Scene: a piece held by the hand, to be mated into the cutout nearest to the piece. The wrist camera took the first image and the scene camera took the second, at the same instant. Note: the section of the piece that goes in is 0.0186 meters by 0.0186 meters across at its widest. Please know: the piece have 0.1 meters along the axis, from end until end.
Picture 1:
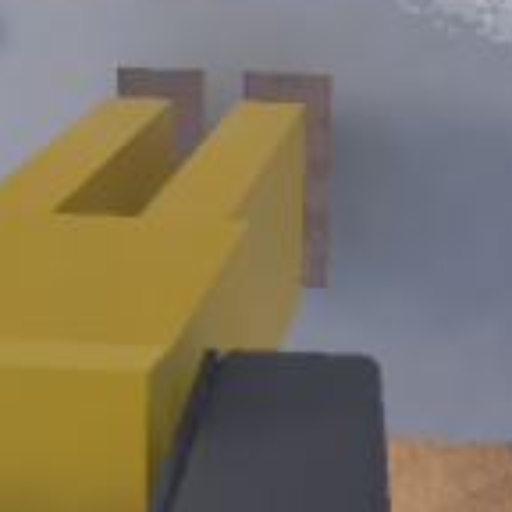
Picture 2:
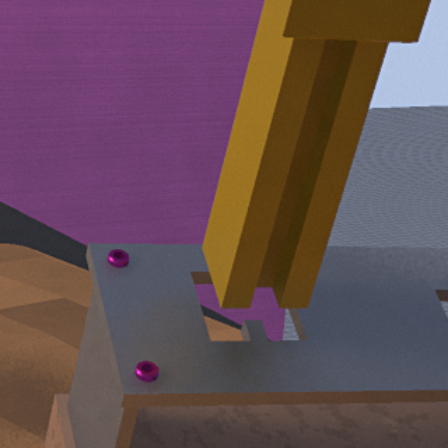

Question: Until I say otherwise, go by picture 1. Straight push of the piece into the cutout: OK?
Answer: Yes. It's lined up and straight, so guide it straight in.
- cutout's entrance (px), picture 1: [222, 177]
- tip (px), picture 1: [205, 196]
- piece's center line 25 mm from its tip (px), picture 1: [160, 256]
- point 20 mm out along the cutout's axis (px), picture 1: [191, 220]
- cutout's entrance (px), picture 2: [248, 305]
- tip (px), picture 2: [253, 281]
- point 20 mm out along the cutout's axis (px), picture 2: [269, 233]
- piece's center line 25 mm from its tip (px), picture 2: [279, 188]
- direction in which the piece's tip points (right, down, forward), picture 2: [-0.20, 0.81, 0.55]
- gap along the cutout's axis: 7 mm
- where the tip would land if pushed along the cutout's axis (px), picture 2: [245, 306]
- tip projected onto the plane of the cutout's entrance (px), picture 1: [216, 181]
